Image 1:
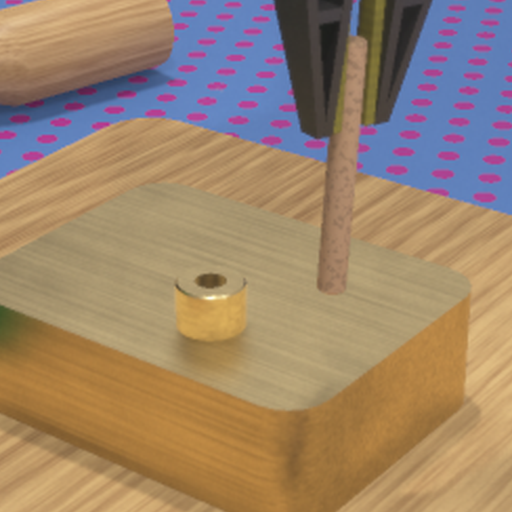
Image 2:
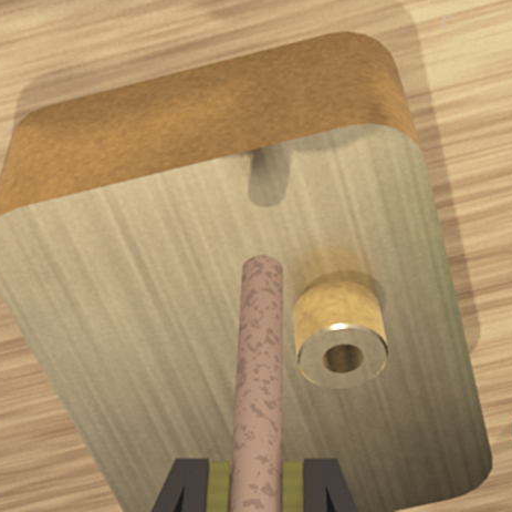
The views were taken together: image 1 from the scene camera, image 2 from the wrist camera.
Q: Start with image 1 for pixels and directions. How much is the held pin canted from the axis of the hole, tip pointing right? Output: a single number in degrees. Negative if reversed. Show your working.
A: Tip at [331, 289]
30 mm back along its center line: [343, 141]
If it were straight, that would be at [334, 143]
The difference has a component of 9.1 px right
At about 5.5 px/mm, that's 9.1 / 5.5 = 1.7 mm
Its tail end leans asin(1.7 / 30) = 3° that way, so its tip points left
Final answer: -3
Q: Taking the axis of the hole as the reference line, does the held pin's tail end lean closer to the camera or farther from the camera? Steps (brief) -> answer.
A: If it were straight, the held pin would be seen about 62° from end-on
It's seen about 64° from end-on
Its tail end leans 64 - 62 = 2° farther from the camera, so its tip points closer to the camera
Final answer: Farther
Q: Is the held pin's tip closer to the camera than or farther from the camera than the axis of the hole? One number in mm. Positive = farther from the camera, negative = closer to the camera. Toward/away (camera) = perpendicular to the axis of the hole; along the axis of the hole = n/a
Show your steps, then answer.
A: Image 1: tip at [331, 289], hole at [210, 280]
Image 2: tip at [262, 268], hole at [343, 358]
Let g be the gap along the axis, d the offset away from image 1's camera, and s the offset to the right in image 1
s ≈ 23.2 mm
In image 1 it looks -1.9 mm out along the axis: 0.89 g + 0.46 d - 0.02 s = -1.9
In image 2 it looks -9.1 mm across the axis (right is positive): -0.74 d - 0.68 s = -9.1
Solving: g = 3.0 mm, d = -9.0 mm
Final answer: -9.0
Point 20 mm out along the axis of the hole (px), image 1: [209, 187]
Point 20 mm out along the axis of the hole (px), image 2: [359, 471]
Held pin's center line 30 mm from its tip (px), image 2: [257, 450]
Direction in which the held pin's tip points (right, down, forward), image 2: [0.00, -0.53, 0.85]
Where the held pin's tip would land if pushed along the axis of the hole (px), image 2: [261, 253]
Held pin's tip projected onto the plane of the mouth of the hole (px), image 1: [330, 303]
